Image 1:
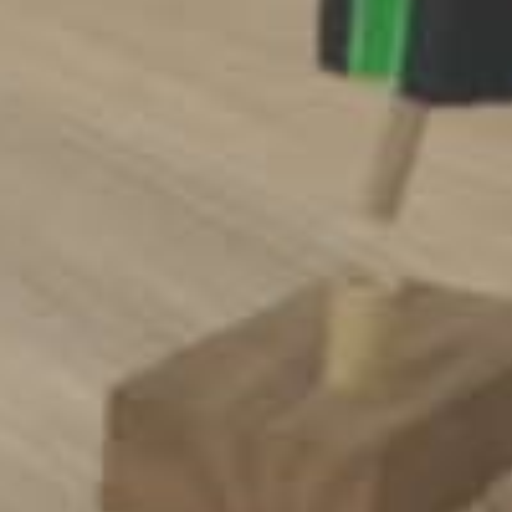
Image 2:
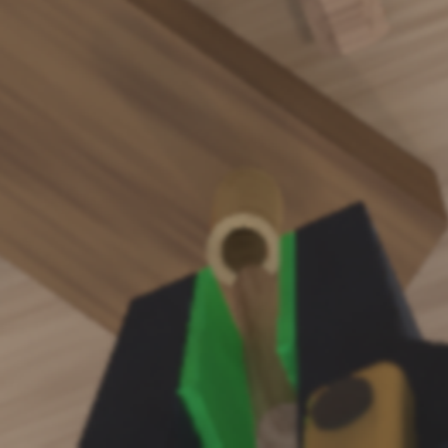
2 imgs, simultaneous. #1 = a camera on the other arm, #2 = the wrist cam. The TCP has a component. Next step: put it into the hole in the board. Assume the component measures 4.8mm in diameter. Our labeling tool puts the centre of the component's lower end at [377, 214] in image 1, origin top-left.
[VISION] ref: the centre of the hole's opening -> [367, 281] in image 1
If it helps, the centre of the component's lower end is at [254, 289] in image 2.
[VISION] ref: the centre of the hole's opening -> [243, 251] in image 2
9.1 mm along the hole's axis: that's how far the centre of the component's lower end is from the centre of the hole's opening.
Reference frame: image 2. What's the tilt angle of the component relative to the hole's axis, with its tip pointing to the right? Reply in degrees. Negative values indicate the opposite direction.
-5

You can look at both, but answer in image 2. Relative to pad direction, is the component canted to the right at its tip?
no

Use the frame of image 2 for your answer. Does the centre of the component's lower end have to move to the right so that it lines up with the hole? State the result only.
no

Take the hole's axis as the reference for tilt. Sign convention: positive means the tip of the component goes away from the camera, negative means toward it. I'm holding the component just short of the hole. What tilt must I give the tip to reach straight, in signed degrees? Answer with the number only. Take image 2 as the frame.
-11

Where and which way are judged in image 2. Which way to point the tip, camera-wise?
Toward the camera.
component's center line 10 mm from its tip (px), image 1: [401, 138]
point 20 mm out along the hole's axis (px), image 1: [381, 124]
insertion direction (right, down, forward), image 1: [-0.04, 0.97, 0.24]
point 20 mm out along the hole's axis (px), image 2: [235, 345]
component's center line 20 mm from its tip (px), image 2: [268, 354]
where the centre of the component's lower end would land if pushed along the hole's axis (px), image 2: [256, 250]
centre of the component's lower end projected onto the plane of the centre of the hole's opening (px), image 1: [370, 284]
